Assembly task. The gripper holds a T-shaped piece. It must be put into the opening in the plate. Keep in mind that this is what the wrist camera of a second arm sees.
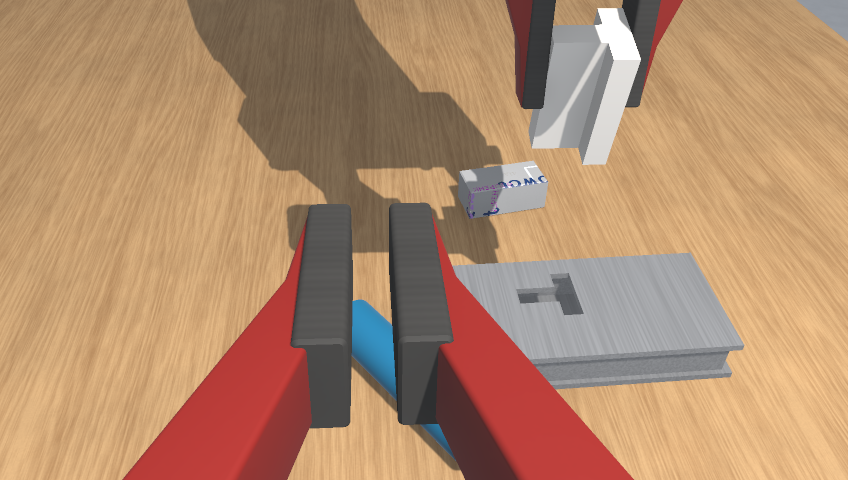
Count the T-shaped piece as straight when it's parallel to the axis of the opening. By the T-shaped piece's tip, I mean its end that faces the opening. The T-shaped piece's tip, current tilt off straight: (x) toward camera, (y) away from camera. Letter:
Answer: y
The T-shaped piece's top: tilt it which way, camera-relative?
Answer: Away from the camera.
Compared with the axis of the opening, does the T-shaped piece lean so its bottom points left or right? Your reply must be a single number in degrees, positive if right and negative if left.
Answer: -4
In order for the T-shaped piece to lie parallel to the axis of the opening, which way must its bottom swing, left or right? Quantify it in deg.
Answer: 4 degrees right
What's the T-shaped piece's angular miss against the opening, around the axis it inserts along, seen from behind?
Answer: 2 degrees clockwise
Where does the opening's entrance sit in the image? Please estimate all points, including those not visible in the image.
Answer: (547, 294)
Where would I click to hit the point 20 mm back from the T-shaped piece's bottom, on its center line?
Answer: (575, 95)
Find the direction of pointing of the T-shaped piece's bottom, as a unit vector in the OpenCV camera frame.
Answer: [-0.03, 0.59, 0.81]
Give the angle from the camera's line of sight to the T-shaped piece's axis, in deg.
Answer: 46
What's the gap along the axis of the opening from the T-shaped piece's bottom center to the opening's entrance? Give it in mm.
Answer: 72.8 mm
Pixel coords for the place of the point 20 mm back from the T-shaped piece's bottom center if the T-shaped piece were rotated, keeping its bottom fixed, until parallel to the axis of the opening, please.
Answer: (573, 86)
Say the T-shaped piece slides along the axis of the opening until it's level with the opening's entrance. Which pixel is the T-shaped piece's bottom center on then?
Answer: (539, 292)
